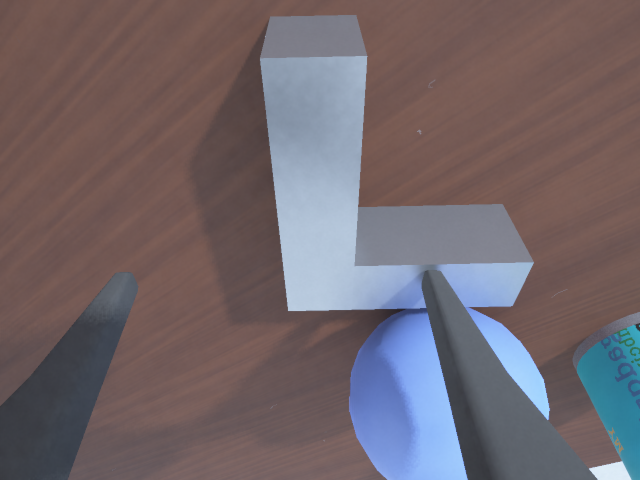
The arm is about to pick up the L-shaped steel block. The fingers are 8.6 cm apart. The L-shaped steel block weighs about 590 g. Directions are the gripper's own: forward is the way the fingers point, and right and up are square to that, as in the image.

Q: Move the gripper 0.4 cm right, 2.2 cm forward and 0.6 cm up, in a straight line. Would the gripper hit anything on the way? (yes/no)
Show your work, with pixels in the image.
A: Path of the gripper's tip: (280, 279) to (295, 215)
Height above the table: 2.8 cm to 0.6 cm
After 0.1 cm, a finger hits the L-shaped steel block at (436, 267).
Answer: yes
